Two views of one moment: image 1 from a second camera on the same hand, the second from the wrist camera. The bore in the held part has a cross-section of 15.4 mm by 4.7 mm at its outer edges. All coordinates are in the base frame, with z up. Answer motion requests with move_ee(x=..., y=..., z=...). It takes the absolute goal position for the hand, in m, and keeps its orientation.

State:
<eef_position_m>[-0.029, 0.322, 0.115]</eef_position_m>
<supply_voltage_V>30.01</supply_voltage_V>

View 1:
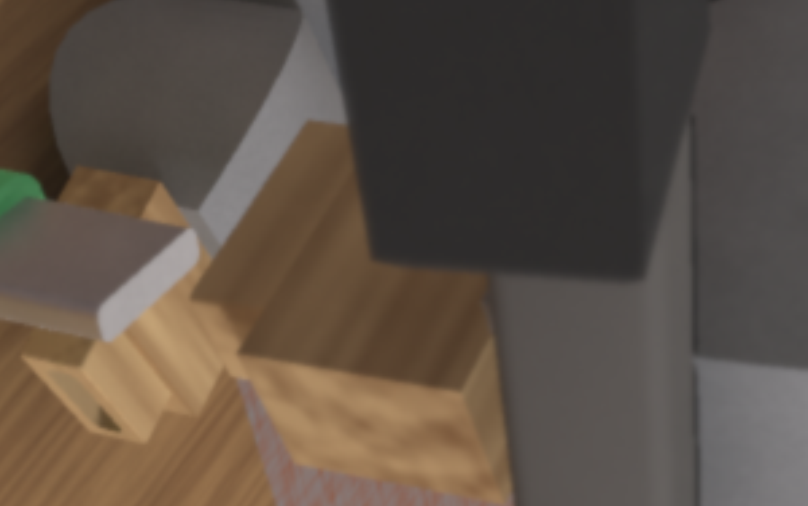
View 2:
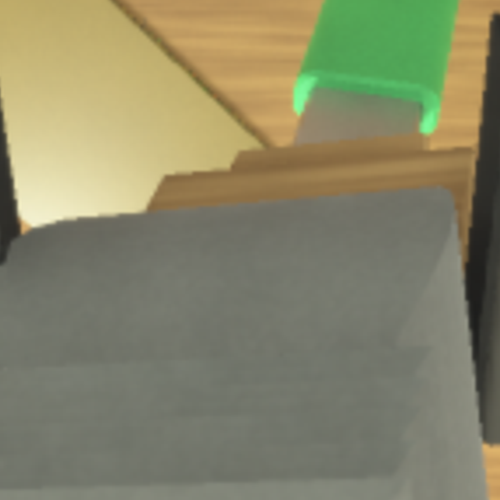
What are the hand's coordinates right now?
[-0.029, 0.322, 0.115]
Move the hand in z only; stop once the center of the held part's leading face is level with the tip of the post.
move_ee(x=-0.029, y=0.322, z=0.103)
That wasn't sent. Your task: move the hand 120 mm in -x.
move_ee(x=-0.149, y=0.322, z=0.115)
